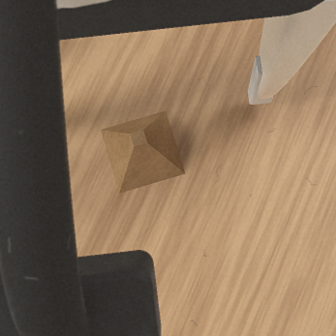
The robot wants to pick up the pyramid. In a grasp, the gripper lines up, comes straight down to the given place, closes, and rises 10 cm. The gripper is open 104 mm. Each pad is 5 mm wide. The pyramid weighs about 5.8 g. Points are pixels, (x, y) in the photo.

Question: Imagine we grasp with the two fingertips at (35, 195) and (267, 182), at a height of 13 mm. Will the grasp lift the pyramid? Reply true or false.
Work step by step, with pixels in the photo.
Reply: Way in: clear.
Between the pads: nothing. They close 8 mm to the side of it.
Answer: false
